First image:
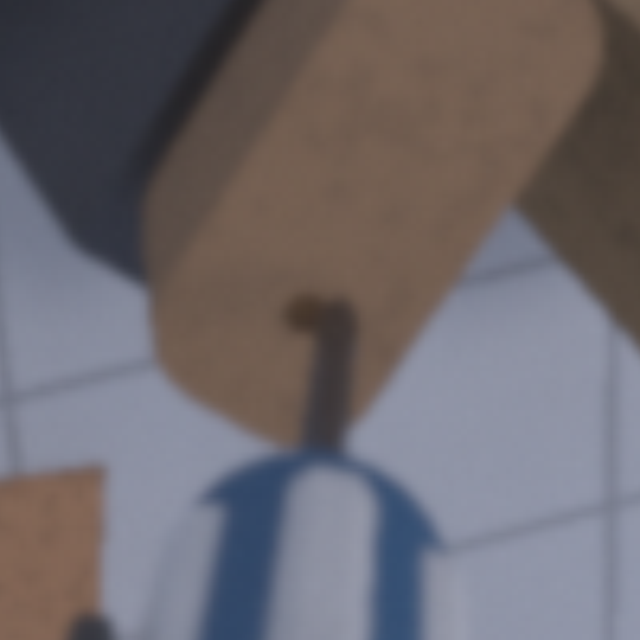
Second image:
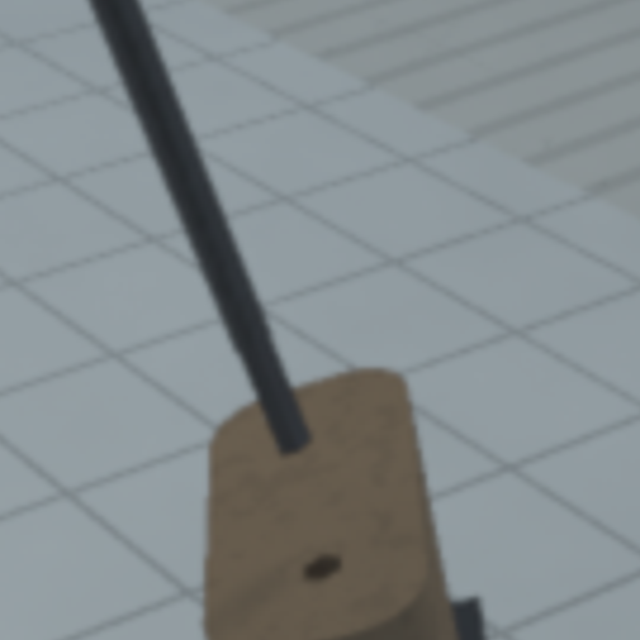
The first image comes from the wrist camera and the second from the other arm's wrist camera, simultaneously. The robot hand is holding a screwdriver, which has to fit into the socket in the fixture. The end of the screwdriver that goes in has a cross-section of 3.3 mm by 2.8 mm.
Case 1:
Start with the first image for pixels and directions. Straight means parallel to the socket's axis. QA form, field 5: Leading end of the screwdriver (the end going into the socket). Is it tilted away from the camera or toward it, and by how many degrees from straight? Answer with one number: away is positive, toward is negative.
7°
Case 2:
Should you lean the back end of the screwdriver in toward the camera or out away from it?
away
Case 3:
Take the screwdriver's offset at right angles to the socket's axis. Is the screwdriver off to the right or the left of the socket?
It's off to the right.
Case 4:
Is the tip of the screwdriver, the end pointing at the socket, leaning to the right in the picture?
Yes
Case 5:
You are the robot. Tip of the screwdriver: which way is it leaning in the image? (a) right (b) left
a
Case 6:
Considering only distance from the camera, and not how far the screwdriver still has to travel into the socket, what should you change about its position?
Move it farther from the camera
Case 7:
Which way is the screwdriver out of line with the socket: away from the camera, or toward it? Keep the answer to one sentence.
It is out of line toward the camera.
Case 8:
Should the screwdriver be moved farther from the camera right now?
Yes
